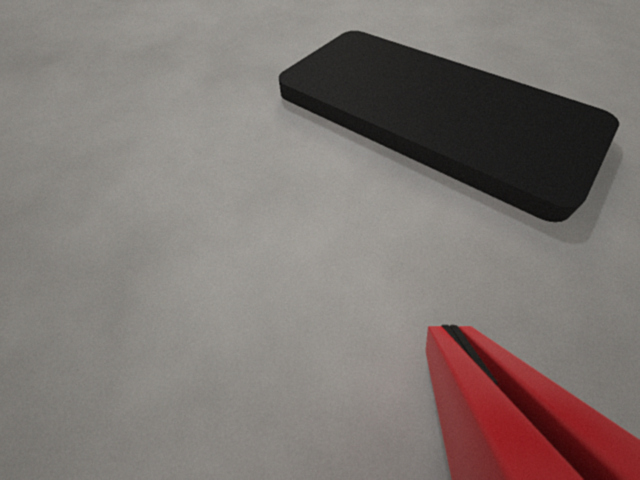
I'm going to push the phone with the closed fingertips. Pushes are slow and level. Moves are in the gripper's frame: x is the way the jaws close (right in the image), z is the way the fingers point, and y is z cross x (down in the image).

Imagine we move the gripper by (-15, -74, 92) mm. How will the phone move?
It slides, and turns clockwise by about 15° (seen from above).
